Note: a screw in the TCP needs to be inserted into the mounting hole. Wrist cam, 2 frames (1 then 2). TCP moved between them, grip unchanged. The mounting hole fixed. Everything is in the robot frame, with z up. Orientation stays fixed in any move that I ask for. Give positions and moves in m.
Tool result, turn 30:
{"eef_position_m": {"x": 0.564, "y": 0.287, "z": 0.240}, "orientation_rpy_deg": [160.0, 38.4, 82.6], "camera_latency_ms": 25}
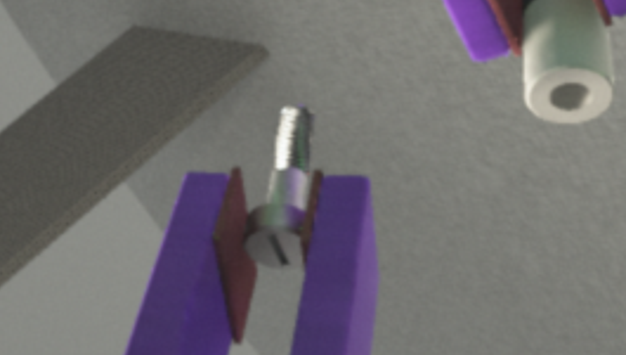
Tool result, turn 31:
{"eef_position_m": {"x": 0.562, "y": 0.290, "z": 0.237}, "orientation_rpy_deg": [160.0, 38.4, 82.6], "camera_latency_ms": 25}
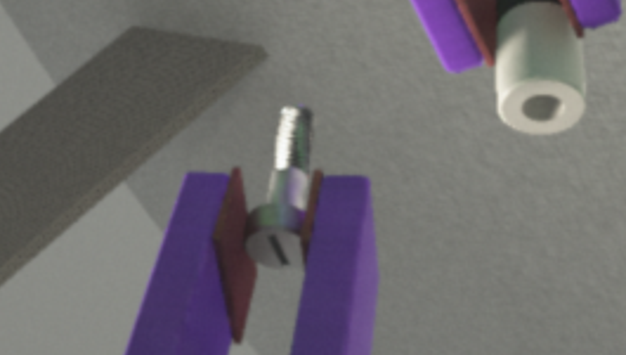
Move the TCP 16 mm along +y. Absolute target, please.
{"x": 0.562, "y": 0.306, "z": 0.237}
